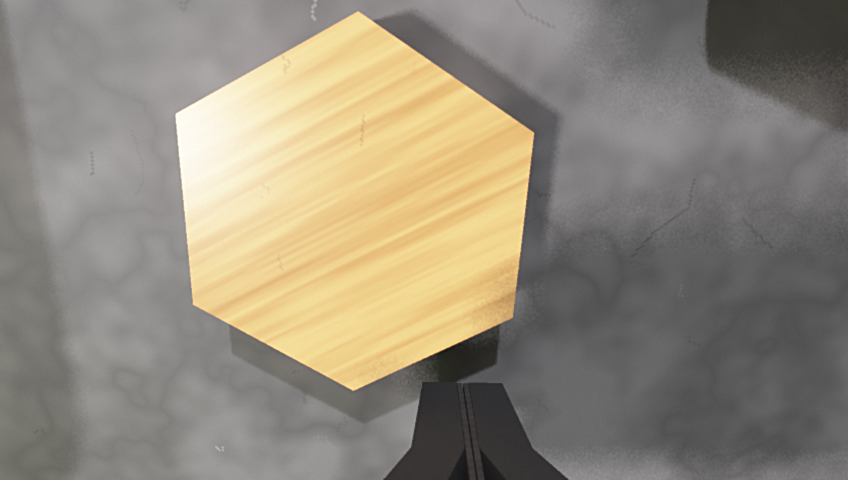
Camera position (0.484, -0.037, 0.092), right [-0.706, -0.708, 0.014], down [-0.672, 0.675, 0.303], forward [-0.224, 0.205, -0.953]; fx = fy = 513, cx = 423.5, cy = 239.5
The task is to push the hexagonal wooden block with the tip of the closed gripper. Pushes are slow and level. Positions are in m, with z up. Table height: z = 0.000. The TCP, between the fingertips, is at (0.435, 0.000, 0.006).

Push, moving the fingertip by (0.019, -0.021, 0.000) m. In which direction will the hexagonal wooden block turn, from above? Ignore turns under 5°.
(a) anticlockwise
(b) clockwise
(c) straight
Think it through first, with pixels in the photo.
The push goes from (461, 405) to (472, 268).
In the photo, it goes mostly up.
The center of mass is at (360, 211).
The push's line passes right of the center of mass.
Pushing up, right of the center of mass, turns it counterclockwise.
Answer: a

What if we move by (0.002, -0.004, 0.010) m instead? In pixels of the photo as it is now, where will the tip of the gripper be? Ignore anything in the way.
(475, 423)
